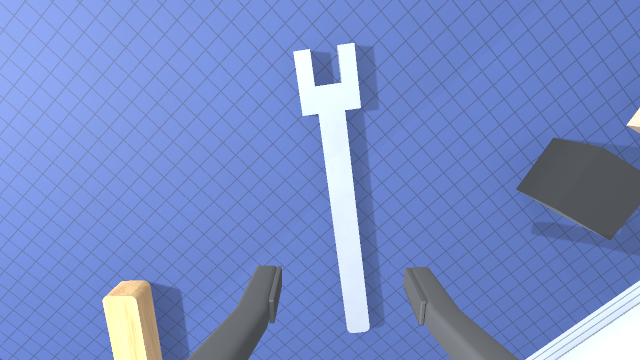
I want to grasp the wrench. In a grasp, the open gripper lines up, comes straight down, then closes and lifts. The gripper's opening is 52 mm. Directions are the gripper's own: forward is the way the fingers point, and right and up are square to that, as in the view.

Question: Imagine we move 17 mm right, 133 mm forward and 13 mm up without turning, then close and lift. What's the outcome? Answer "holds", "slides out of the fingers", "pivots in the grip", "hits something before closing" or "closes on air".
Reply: holds

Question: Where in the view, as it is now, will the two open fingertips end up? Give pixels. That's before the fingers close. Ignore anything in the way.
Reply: [321, 174] and [387, 175]

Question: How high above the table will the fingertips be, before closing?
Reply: 6 mm

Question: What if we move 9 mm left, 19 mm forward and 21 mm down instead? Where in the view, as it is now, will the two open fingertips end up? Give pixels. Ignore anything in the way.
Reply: [269, 293] and [374, 294]

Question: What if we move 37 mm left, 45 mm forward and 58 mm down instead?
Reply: [230, 322] and [317, 323]

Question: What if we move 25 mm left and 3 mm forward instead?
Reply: [225, 272] and [345, 273]

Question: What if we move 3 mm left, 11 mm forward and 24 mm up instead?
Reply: [276, 213] and [395, 215]
